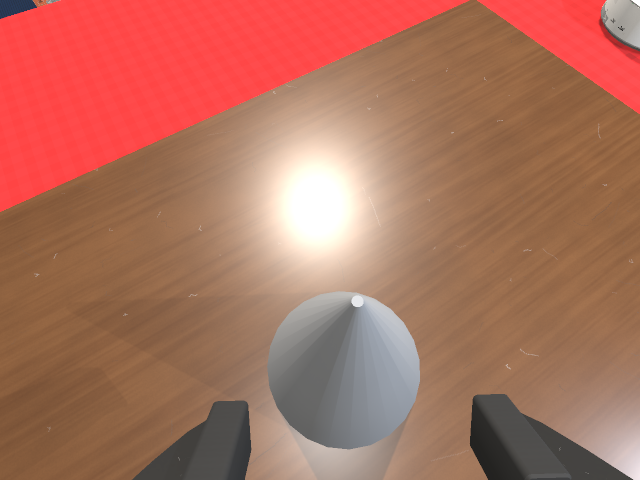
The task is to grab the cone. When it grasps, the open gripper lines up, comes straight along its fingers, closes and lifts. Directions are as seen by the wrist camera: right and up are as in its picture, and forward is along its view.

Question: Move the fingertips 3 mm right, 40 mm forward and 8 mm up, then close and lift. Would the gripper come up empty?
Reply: Yes.

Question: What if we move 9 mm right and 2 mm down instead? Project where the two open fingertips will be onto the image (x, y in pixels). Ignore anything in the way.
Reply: (286, 433) and (506, 427)

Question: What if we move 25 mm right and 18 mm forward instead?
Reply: (342, 398) and (530, 394)

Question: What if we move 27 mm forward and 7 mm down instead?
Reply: (264, 407) and (439, 403)

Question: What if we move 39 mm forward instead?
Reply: (269, 375) and (429, 371)

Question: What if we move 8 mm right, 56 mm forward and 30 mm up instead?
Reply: (293, 288) and (436, 284)
